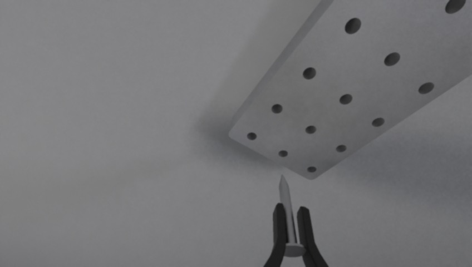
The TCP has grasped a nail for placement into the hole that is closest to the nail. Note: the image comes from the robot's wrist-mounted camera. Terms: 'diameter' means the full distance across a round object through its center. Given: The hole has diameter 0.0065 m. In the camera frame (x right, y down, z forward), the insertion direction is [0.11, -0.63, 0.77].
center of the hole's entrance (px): (283, 153)
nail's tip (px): (282, 174)
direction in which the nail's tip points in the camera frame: [0.07, -0.63, 0.77]
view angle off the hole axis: 45 degrees
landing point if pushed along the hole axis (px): (280, 152)
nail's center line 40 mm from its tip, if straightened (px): (287, 242)
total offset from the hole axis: 2.1 mm
